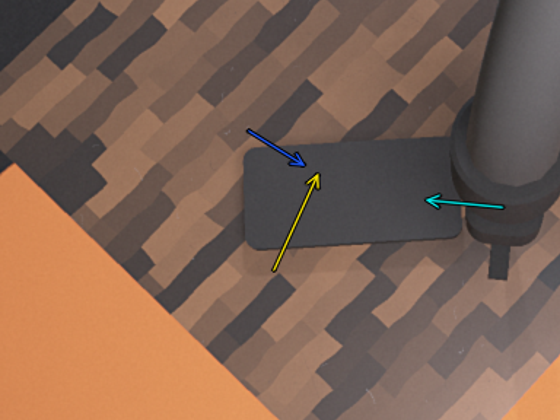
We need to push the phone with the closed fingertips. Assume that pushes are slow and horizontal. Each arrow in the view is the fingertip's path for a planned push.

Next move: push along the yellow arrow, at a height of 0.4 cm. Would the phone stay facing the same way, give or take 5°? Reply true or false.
false

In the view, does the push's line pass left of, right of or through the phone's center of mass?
Left of it

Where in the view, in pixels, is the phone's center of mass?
(352, 193)

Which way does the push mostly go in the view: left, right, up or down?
up

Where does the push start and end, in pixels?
From (273, 270) to (317, 175)
